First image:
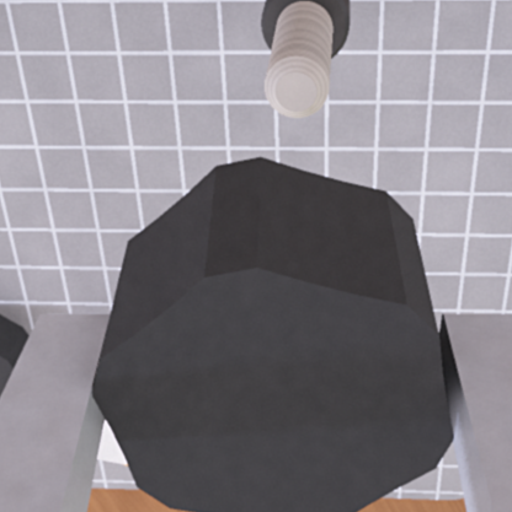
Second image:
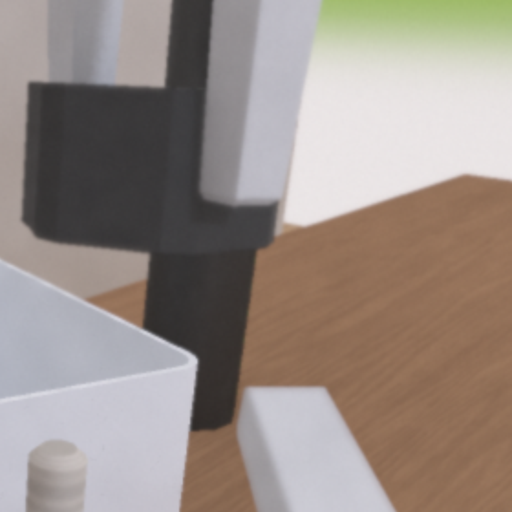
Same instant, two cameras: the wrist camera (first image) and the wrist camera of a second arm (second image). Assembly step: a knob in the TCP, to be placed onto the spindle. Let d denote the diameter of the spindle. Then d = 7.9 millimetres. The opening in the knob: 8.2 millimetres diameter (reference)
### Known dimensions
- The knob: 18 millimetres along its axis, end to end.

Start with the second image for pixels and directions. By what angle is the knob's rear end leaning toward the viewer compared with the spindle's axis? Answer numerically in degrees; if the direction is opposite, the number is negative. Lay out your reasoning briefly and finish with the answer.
Leading end at [143, 233]
10 mm back along its center line: [150, 151]
If it were straight, that would be at [150, 152]
The difference has a component of 1.0 px away from the viewer
At about 1.22 px/mm, that's 1.0 / 1.22 = 0.8 mm
Its rear end leans asin(0.8 / 10) = 5° that way, so its leading end points toward the viewer
=> -5
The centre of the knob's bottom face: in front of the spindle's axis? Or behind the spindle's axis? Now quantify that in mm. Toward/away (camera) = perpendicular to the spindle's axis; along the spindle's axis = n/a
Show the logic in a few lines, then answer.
The second image: leading end at [143, 233], spindle at [58, 447]
The first image: leading end at [276, 293], spindle at [296, 92]
Let g be the gap along the axis, d the offset away from the second image's camera, and s the offset to the right in the second image
s ≈ 8.6 mm
In the second image it looks 27.4 mm out along the axis: 0.9 g + 0.43 d - 0.02 s = 27.4
In the first image it looks 0.8 mm across the axis (right is positive): 0.92 d - 0.4 s = 0.8
Solving: g = 28.4 mm, d = 4.6 mm
=> 4.6 mm behind
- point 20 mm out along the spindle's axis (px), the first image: [285, 169]
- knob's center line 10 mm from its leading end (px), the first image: [276, 358]
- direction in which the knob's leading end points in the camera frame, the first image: [0.00, -0.62, 0.78]
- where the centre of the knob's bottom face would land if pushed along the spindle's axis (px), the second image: [123, 438]
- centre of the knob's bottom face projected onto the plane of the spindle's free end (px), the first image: [292, 164]
